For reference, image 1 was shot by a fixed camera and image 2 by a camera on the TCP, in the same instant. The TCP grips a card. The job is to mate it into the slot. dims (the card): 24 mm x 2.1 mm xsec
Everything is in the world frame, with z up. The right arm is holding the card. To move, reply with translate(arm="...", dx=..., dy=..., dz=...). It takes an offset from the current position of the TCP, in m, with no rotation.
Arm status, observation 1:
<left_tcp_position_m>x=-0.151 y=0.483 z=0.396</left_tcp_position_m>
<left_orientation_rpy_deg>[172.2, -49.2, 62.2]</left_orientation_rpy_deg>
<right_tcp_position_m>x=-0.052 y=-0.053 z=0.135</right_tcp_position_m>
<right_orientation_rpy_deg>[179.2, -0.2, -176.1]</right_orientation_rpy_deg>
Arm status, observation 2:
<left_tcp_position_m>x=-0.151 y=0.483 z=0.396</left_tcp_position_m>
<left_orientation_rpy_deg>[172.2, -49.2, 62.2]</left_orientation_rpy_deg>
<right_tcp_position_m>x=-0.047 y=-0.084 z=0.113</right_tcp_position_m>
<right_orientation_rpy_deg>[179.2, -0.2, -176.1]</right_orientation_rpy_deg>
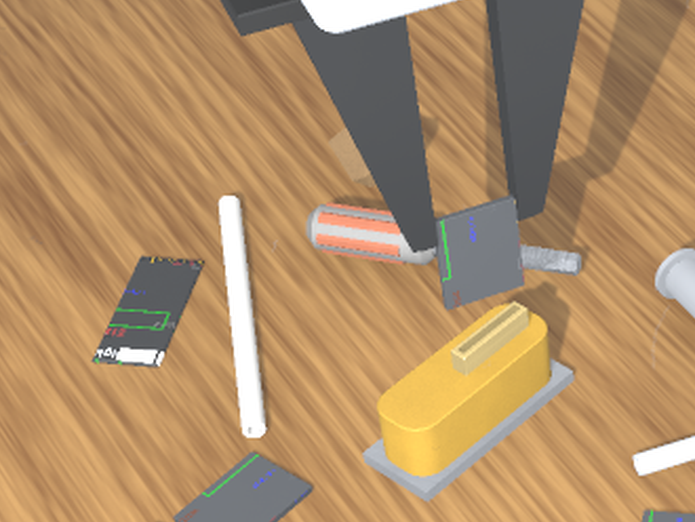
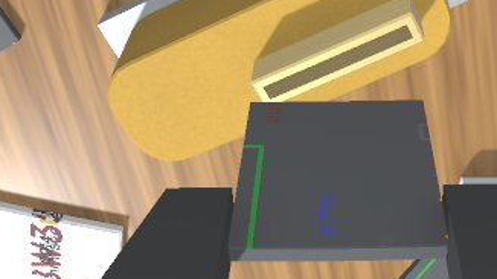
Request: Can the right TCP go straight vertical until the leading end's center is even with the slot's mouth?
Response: translate(arm="right", dx=0.000, dy=0.000, dz=-0.013)
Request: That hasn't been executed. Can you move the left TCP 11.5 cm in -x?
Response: translate(arm="left", dx=-0.115, dy=0.000, dz=0.000)
